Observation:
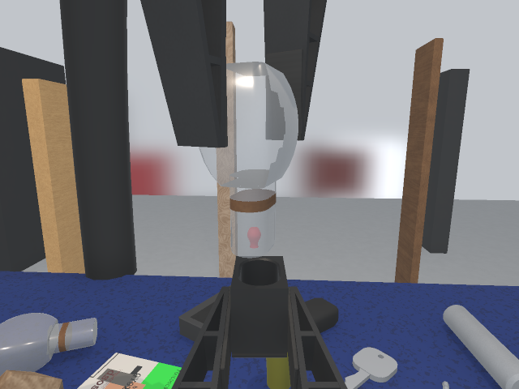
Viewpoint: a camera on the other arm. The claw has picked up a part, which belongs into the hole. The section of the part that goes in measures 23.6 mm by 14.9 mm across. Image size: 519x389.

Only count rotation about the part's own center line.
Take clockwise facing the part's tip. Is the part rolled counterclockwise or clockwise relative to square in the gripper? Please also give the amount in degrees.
Clockwise, 14.6 deg

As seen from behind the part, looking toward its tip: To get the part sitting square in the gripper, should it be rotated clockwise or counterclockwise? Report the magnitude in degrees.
Clockwise, 14.6 deg

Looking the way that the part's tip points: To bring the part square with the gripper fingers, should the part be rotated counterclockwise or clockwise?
Clockwise
